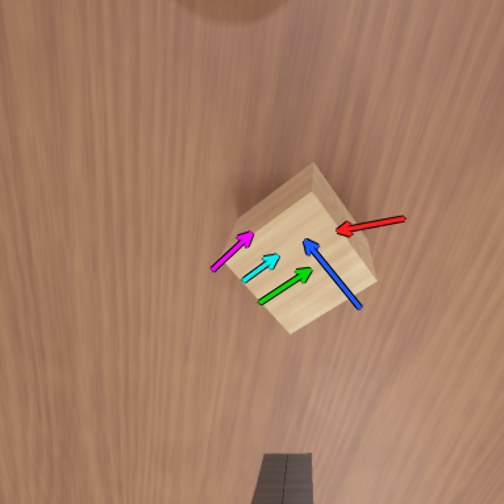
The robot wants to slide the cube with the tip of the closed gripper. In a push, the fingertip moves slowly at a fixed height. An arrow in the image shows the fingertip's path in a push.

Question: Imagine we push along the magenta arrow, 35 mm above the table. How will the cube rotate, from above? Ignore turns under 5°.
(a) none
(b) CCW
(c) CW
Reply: c
